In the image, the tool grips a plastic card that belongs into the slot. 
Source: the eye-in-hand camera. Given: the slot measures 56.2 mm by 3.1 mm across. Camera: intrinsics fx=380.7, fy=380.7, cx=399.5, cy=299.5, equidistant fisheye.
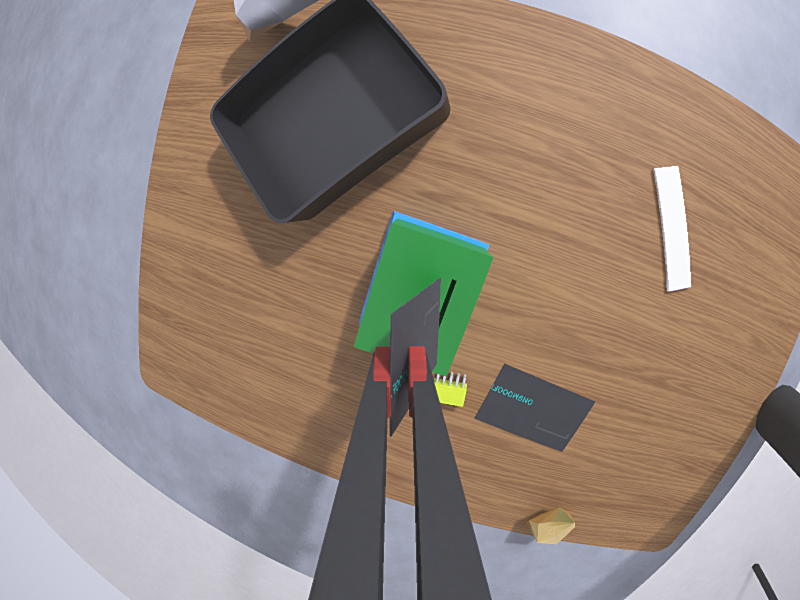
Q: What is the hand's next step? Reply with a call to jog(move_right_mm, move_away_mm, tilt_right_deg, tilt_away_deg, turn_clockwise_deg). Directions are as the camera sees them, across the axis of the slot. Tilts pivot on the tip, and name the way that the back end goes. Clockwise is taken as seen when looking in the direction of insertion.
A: jog(0.3, 1.6, 13, 5, 17)
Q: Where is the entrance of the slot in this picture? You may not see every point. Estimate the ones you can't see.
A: (438, 322)
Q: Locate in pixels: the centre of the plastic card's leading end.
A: (438, 322)
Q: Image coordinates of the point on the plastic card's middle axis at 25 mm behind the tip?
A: (428, 334)
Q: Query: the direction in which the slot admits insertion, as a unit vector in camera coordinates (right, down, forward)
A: [0.08, -0.28, 0.96]
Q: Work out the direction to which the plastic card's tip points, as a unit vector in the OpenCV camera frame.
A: [0.31, -0.21, 0.93]
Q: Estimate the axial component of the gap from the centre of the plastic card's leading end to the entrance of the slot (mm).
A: 4.8
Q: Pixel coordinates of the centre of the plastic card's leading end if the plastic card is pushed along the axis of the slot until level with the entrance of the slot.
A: (438, 319)
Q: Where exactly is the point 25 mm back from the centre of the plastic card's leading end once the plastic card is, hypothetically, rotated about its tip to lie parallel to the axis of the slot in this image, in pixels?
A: (439, 337)
